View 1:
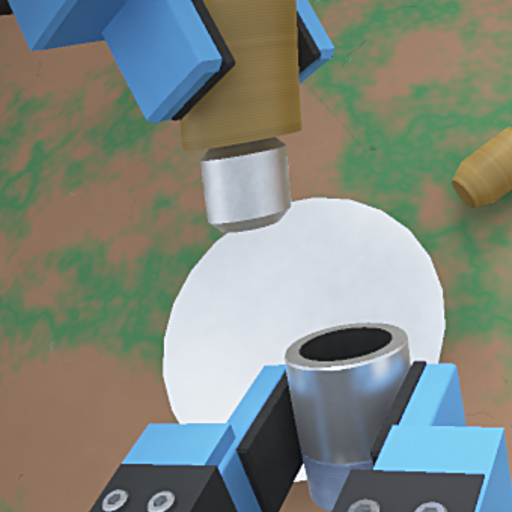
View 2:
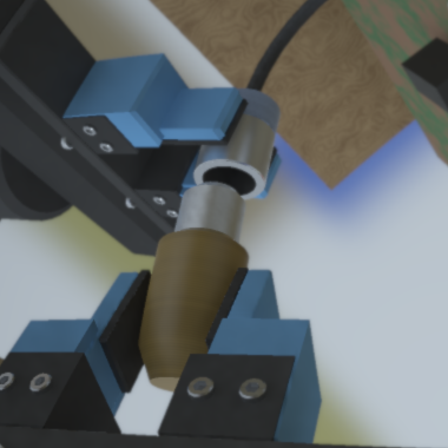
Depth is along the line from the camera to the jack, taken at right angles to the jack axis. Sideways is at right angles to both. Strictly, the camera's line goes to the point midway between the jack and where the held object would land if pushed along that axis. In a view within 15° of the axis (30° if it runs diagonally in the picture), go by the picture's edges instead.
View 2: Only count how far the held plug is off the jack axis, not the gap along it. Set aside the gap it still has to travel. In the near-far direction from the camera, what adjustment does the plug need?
Move it farther from the camera.
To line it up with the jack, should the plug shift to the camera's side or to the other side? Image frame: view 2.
the other side
